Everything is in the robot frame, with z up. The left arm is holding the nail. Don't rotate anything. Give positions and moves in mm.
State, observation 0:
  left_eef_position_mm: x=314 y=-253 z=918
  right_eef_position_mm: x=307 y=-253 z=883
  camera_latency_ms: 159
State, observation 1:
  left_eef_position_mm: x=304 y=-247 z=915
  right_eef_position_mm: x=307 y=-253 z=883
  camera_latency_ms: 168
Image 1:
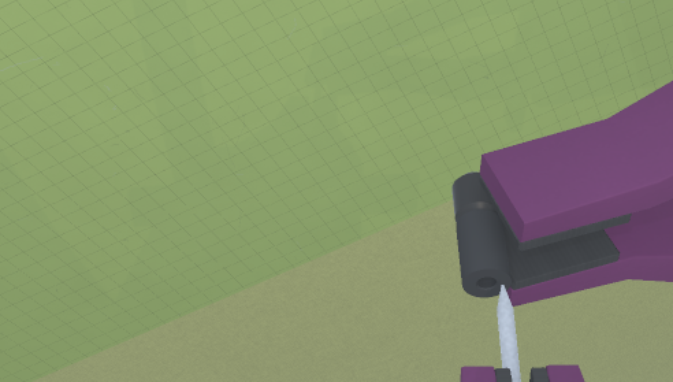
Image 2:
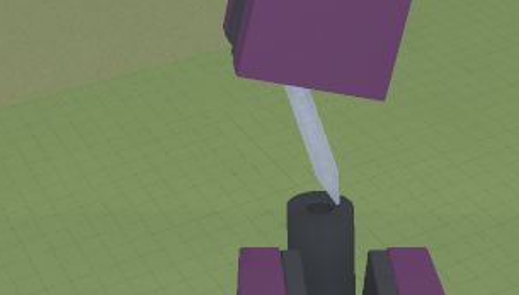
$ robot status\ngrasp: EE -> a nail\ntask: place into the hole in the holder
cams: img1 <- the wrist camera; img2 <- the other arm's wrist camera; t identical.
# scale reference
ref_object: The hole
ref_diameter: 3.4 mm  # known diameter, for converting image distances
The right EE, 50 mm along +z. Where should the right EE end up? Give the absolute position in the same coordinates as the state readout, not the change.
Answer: x=307 y=-253 z=933
